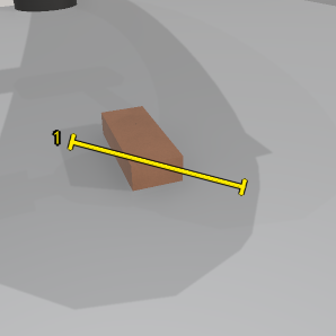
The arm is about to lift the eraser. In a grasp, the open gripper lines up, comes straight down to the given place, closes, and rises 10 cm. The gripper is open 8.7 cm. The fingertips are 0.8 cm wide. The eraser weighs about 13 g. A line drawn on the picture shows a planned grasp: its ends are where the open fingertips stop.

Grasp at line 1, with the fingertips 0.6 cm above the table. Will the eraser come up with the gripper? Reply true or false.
true
